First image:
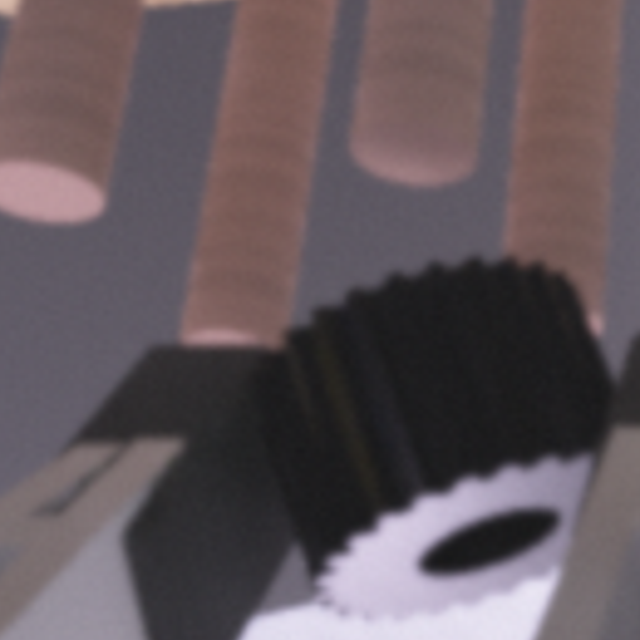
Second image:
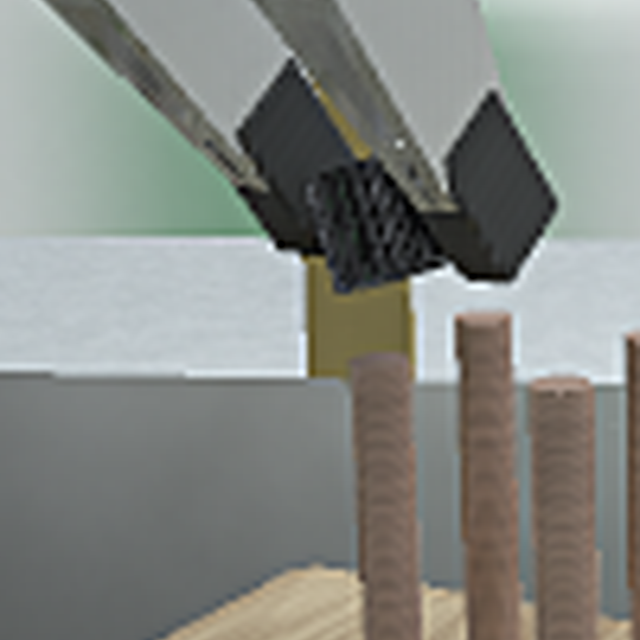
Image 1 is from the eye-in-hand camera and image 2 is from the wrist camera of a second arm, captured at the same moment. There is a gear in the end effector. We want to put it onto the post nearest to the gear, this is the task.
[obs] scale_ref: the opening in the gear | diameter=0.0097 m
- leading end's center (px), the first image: [421, 347]
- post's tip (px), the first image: [414, 154]
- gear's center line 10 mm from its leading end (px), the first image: [466, 476]
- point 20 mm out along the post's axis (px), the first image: [381, 434]
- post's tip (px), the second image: [379, 360]
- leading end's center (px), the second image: [416, 270]
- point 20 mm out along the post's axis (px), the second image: [374, 208]
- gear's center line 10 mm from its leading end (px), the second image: [394, 197]
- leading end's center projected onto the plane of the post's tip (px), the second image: [419, 348]
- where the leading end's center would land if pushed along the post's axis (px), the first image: [436, 209]
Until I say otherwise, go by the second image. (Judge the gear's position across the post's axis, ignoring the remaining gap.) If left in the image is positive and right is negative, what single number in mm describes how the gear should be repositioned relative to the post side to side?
+5.2 mm
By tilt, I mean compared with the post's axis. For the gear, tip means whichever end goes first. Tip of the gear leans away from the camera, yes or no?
No
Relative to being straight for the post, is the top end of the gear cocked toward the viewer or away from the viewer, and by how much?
Away from the viewer, 17°
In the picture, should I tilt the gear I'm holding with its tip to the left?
Yes
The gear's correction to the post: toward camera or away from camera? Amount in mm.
Toward camera, 5.4 mm.
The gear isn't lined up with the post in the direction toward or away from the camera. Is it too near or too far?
Too far
